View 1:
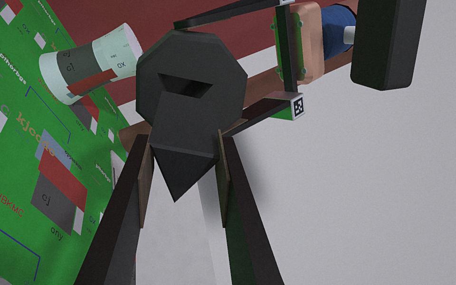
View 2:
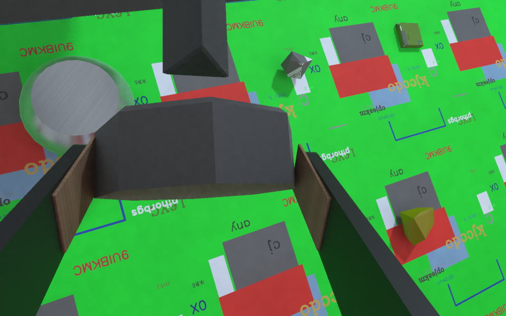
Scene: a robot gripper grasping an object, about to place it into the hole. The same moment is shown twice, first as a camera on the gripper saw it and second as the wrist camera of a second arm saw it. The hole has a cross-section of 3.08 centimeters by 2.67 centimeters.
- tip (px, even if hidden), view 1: (185, 109)
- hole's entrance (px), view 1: (182, 94)
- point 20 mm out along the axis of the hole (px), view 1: (184, 106)
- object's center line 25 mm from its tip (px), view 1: (184, 130)
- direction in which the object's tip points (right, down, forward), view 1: [-0.10, -0.44, 0.89]
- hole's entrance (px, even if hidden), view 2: (202, 129)
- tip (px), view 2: (198, 68)
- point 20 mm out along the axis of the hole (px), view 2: (200, 75)
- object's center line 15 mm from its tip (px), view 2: (197, 31)
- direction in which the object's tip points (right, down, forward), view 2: [0.06, 0.97, -0.23]
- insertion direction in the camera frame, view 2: [0.06, 0.99, -0.15]
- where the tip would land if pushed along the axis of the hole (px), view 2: (200, 129)
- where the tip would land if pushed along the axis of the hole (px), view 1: (182, 95)
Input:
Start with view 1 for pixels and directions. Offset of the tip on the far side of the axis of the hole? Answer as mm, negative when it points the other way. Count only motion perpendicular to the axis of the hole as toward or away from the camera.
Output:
0.5
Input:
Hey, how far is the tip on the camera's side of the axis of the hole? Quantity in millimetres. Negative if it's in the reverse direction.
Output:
-0.5
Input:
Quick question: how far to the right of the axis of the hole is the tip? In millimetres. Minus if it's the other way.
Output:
0.1
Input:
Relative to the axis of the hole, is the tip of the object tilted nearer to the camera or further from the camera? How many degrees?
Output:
1 degree further
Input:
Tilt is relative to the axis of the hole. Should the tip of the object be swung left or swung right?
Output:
It should be swung left.
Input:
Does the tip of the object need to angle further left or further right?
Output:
Further left
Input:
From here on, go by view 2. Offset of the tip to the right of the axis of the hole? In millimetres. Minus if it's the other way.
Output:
-0.5
